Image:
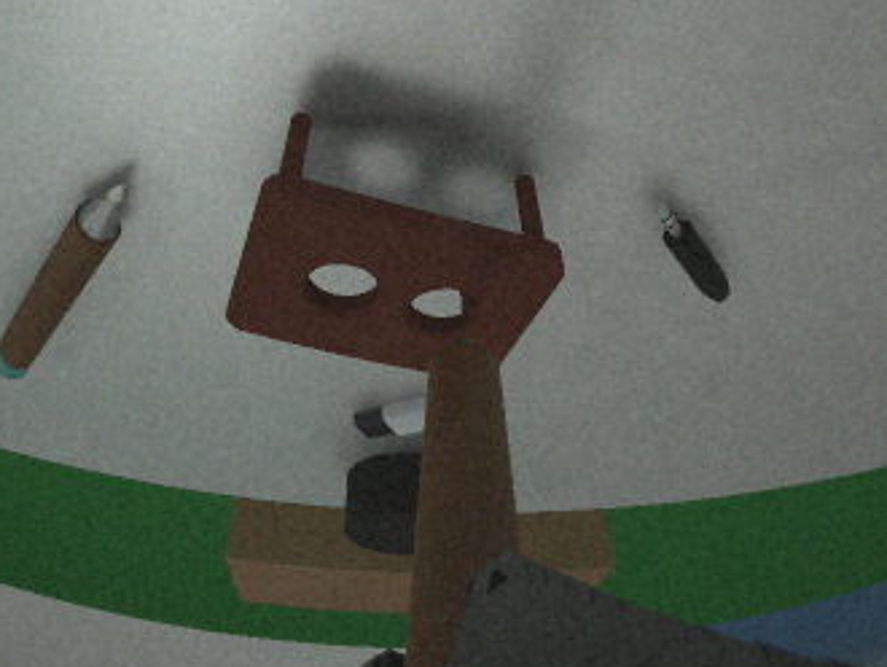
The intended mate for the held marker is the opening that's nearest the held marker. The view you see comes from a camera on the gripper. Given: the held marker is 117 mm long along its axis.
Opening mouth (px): (444, 315)
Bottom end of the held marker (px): (463, 337)
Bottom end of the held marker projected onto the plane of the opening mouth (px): (461, 301)
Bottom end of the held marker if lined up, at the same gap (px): (446, 350)

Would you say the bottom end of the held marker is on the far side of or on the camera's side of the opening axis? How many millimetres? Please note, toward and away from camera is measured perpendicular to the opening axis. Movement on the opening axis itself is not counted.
4.7 mm to the camera's side

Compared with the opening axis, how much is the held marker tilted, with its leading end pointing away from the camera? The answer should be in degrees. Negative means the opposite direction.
29

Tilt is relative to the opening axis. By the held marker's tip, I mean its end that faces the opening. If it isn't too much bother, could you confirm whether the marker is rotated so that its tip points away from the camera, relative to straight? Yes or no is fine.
Yes

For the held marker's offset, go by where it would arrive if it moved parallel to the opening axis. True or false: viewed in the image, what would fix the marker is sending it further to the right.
False

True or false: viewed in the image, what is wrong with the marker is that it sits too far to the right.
True
